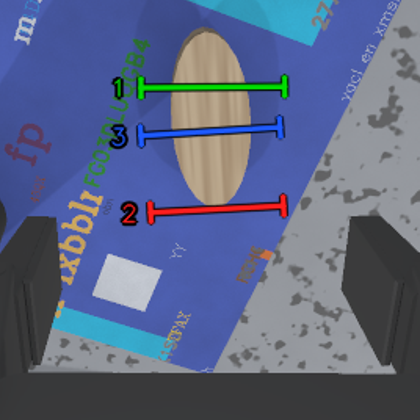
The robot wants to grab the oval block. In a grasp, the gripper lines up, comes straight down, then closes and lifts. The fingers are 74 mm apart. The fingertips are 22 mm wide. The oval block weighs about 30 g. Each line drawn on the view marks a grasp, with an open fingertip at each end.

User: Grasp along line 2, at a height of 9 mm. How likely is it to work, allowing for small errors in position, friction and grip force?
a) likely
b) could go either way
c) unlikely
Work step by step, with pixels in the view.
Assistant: Open fingertips: [150, 212] and [283, 205]
Way in: clear.
The fingers overlap it by 8 mm from their tips.
They meet a corner or a slope.
That's too steep for friction to hold.
Answer: c
